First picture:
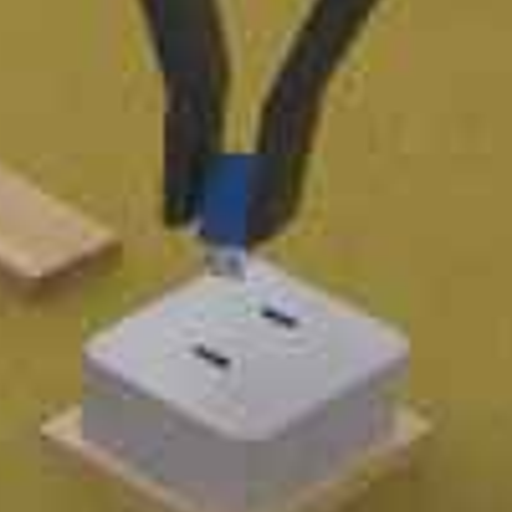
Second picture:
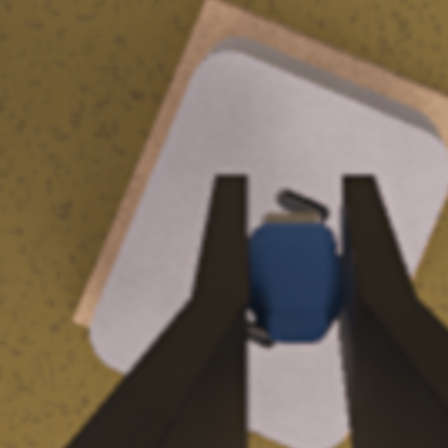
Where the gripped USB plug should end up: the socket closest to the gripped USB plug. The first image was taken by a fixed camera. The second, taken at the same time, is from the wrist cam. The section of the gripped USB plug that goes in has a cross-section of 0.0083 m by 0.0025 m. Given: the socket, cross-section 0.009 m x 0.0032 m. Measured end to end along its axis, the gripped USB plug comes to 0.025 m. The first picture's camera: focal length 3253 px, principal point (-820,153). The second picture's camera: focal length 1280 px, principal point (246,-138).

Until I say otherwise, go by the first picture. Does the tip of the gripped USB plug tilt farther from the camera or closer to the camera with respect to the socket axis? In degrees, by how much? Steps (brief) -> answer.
If it were straight, the gripped USB plug would be seen about 57° from end-on
It's seen about 73° from end-on
Its rear end leans 73 - 57 = 16° farther from the camera, so its tip points closer to the camera
Answer: 16° closer

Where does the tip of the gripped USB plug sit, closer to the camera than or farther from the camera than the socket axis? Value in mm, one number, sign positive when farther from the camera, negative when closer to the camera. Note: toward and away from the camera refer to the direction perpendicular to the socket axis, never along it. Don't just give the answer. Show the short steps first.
The first picture: tip at (223,275), socket at (211,357)
The second picture: tip at (290,219), socket at (302,206)
Let g be the gap along the axis, d the offset away from the first picture's camera, and s the offset to the right in the first picture
s ≈ 0.4 mm
In the first picture it looks 16.2 mm out along the axis: 0.82 g + 0.57 d = 16.2
In the second picture it looks 2.0 mm out along the axis: 0.24 g + 0.93 d + 0.29 s = 2.0
Solving: g = 22.4 mm, d = -3.7 mm
Answer: -3.7

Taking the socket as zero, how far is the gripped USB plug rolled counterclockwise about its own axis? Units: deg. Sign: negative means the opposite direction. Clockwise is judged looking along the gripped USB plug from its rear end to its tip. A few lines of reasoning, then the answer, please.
Across its tip, its midline runs from (203,271) to (244,279)
Matched to the socket, that would run from (206,270) to (241,281)
So it's rolled about 22° counterclockwise
Answer: 22

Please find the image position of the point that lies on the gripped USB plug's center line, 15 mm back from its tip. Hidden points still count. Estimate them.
(233,203)

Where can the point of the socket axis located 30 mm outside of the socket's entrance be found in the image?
(227,233)

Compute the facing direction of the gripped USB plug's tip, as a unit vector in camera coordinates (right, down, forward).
[-0.03, 0.96, 0.29]

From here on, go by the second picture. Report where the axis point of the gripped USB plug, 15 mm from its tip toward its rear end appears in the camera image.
(294,280)

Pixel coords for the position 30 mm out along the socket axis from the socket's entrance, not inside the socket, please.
(297,262)

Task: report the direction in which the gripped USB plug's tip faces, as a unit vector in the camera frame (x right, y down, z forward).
[0.00, -0.25, 0.97]

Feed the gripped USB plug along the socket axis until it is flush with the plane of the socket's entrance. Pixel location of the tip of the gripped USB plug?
(295,182)

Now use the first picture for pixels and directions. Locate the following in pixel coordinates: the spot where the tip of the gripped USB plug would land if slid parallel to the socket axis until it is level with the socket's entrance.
(211,368)

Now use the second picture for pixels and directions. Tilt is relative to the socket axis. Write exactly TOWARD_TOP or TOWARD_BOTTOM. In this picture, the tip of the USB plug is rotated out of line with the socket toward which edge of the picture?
TOWARD_TOP

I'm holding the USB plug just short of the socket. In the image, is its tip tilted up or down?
Up
